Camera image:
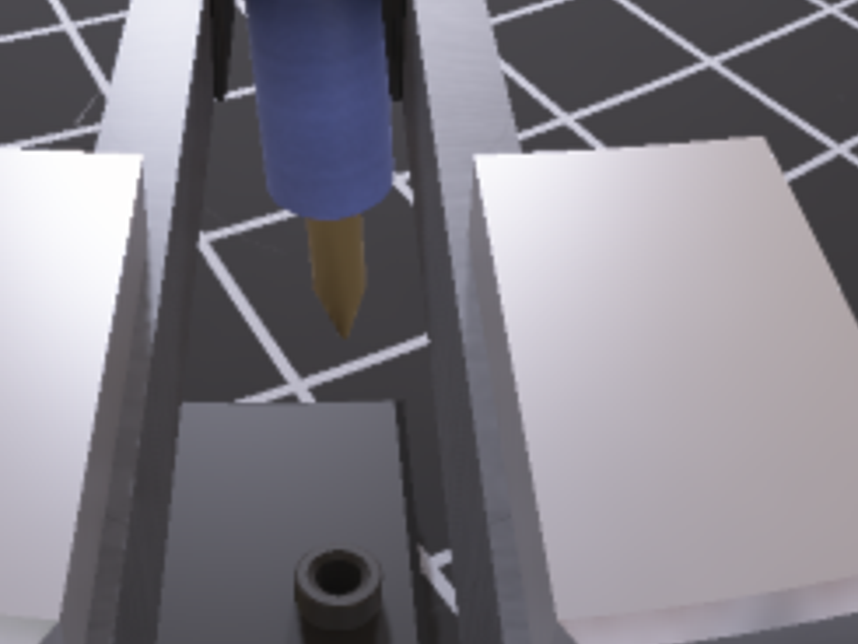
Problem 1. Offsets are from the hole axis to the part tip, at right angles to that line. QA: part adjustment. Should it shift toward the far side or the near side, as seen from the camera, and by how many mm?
Near side, 1.6 mm
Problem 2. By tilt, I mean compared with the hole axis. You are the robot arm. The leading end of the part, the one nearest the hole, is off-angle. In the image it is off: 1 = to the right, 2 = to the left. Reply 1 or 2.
1
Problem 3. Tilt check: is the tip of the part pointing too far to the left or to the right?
right
